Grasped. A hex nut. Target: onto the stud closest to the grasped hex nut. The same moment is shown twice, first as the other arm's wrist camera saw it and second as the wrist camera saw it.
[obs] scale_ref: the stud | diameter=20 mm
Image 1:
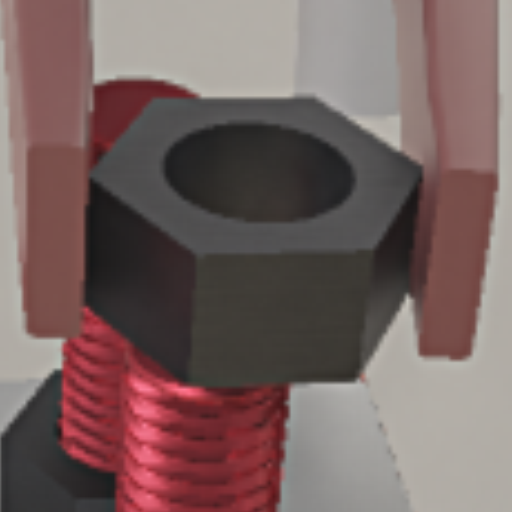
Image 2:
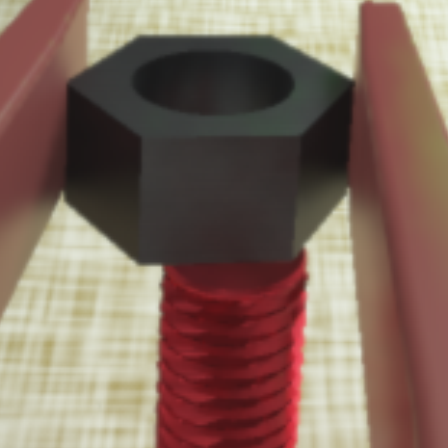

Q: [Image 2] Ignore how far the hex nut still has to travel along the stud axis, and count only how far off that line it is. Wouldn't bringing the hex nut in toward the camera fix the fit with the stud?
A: Yes
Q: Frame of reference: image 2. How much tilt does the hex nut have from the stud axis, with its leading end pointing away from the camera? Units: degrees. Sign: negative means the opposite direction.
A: -1
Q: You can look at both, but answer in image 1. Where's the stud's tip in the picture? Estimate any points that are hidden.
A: [208, 345]
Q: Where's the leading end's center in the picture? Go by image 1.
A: [248, 303]
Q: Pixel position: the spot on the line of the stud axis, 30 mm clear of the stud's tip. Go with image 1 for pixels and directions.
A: [225, 110]
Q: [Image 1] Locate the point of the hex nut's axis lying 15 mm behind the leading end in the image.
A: [257, 187]
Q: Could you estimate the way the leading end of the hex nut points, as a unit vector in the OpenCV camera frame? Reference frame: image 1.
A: [-0.09, 0.76, 0.64]
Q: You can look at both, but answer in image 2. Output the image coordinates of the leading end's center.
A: [208, 200]
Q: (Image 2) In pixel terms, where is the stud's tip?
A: [236, 251]
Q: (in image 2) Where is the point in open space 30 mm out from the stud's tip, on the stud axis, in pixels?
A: [247, 42]
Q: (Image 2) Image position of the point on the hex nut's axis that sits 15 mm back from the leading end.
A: [213, 95]
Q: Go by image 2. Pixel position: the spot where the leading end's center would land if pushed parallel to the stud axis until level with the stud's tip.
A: [206, 245]
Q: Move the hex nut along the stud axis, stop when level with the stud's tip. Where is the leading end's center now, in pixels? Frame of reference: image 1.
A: [244, 353]
